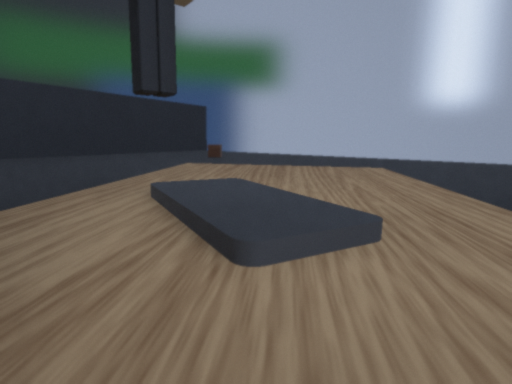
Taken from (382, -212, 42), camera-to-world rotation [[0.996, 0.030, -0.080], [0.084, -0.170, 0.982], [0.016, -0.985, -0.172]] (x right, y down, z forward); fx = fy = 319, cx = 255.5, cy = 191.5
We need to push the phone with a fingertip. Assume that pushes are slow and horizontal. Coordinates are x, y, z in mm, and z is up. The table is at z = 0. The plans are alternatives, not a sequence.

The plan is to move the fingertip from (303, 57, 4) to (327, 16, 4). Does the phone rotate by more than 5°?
No

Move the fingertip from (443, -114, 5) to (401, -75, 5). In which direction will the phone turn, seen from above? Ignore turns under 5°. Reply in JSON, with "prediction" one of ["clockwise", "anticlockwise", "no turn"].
{"prediction": "no turn"}
